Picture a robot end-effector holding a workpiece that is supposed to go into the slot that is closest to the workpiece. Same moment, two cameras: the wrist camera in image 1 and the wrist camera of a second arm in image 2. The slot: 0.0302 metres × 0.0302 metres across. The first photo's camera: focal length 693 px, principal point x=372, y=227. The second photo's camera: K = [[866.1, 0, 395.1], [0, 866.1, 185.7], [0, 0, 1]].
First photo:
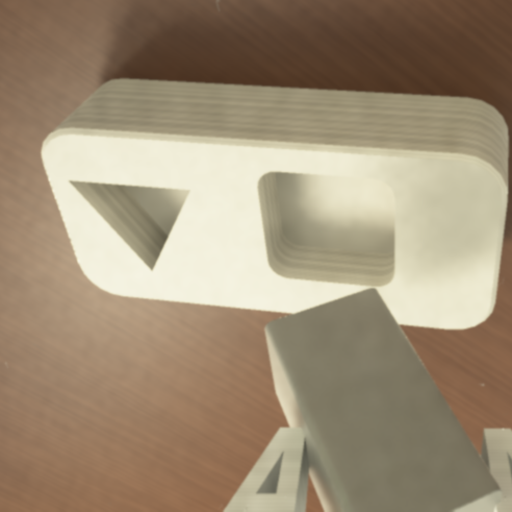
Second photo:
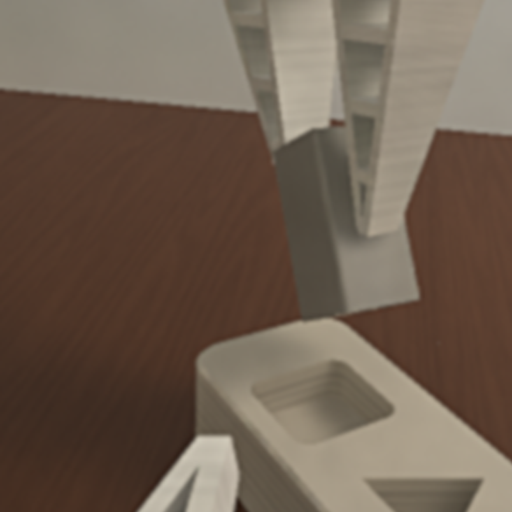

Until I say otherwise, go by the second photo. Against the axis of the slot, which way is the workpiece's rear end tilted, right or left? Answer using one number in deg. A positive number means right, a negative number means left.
-15.0

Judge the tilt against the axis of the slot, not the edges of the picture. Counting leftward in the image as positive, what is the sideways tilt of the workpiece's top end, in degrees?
15.0°

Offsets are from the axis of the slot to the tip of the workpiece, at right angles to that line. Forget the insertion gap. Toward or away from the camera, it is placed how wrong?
Too far away from the camera

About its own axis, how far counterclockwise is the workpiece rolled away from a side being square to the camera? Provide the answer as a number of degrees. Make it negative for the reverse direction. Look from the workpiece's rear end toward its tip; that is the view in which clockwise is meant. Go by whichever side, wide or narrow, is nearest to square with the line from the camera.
32.8

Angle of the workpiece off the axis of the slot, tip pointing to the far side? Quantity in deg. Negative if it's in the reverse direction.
-30.4

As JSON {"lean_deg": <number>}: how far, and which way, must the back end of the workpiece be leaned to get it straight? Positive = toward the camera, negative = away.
{"lean_deg": 30.4}

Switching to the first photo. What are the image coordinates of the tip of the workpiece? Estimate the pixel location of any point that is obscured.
x=325, y=342

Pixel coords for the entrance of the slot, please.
x=327, y=231

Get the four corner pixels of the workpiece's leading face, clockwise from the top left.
x=263, y=322, x=377, y=284, x=377, y=358, x=276, y=396

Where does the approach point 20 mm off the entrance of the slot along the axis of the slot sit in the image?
x=306, y=291

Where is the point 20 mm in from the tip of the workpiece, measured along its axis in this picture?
x=363, y=417

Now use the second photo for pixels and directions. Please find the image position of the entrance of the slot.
x=322, y=398

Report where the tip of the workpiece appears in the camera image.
x=360, y=311

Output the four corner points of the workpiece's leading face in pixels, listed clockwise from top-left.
x=299, y=323, x=346, y=313, x=422, y=299, x=372, y=309

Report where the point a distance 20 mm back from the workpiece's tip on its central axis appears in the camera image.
x=346, y=238

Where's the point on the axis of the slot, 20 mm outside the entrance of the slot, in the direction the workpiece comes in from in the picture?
x=327, y=333

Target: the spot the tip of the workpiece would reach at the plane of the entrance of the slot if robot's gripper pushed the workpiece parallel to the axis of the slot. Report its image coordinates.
x=354, y=379

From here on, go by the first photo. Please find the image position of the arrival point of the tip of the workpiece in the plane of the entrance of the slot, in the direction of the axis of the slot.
x=344, y=275
